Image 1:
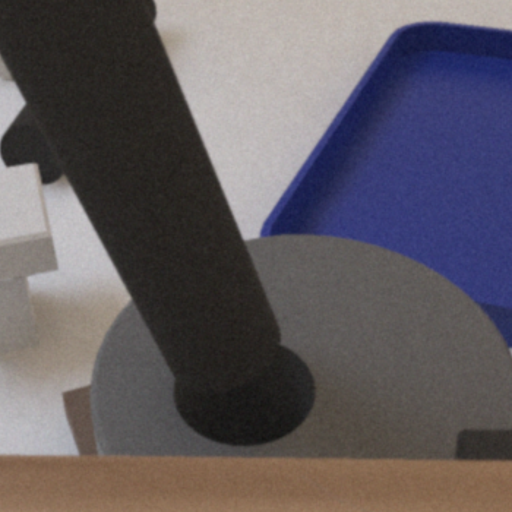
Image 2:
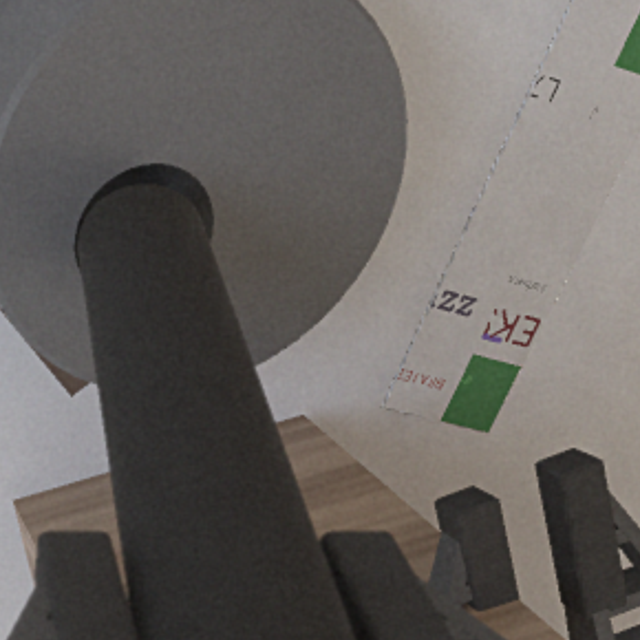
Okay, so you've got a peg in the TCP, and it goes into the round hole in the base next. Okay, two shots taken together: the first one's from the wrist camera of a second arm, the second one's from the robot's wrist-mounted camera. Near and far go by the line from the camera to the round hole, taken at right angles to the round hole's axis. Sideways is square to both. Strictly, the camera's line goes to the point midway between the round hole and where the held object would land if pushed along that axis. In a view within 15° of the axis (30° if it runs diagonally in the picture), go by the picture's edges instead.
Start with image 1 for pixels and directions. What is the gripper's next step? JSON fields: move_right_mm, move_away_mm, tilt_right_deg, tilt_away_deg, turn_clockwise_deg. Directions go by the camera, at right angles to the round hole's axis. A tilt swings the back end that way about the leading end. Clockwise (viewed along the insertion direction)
{"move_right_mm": 3.3, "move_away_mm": -3.1, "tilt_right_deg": 17, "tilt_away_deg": -1, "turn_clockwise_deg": 0}
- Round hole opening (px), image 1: x=244, y=389
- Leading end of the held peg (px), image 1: x=224, y=346
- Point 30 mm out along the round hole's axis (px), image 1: x=243, y=264
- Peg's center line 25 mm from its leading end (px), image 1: x=175, y=243
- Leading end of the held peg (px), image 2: x=140, y=242
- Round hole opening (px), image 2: x=144, y=235
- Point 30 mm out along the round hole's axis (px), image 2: x=224, y=304
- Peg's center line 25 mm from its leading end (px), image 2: x=158, y=315
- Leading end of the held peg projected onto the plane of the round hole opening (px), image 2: x=122, y=226
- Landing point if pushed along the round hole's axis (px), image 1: x=225, y=375
